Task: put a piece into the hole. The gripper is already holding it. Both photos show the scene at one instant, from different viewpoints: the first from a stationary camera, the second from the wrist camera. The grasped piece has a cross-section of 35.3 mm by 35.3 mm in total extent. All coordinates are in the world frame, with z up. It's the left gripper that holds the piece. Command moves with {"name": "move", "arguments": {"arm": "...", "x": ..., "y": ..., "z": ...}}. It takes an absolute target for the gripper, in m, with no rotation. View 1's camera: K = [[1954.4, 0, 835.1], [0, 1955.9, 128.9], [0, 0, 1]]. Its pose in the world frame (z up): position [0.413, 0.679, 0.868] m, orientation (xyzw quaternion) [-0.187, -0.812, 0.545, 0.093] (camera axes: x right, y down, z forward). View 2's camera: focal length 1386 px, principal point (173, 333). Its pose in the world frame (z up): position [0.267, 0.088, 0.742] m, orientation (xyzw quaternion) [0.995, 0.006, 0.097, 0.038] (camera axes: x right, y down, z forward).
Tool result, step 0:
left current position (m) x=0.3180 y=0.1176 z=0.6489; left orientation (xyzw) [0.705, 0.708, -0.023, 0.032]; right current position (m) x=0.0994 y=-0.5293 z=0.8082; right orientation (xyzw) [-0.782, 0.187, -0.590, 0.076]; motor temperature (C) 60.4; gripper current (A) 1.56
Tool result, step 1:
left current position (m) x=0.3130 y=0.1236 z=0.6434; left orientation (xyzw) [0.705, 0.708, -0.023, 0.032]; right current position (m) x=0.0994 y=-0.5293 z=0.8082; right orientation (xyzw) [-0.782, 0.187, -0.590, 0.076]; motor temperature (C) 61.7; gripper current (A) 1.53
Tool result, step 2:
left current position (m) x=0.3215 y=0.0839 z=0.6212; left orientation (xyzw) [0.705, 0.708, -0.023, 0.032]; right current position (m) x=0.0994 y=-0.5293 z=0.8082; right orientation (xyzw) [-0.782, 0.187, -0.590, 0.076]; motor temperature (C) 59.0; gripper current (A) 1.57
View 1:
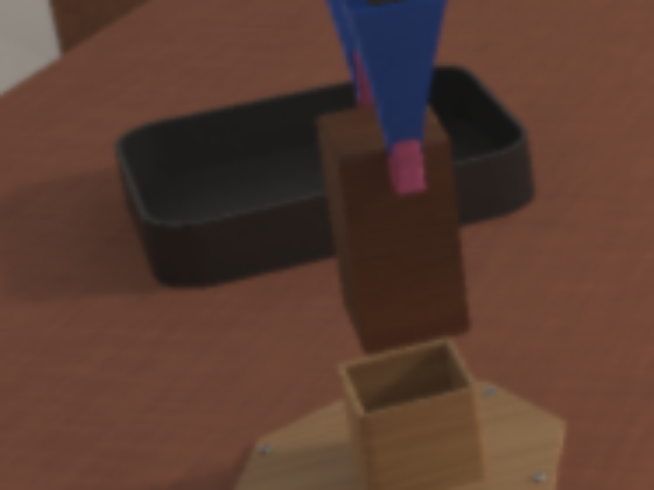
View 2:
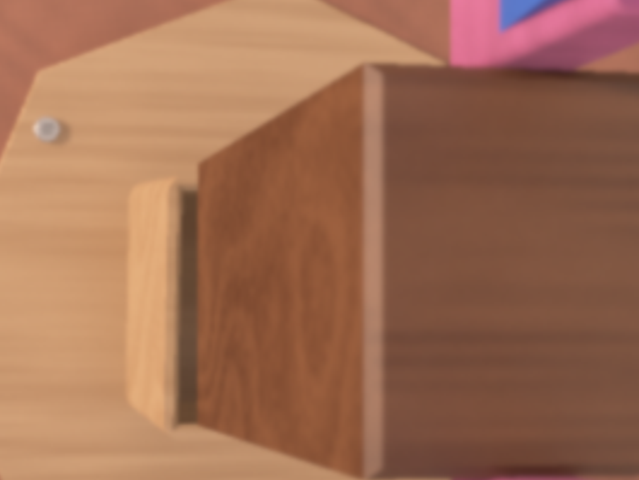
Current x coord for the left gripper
0.3215 m
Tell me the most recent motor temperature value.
59.0 C
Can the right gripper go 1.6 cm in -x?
{"name": "move", "arguments": {"arm": "right", "x": 0.0834, "y": -0.5293, "z": 0.8082}}
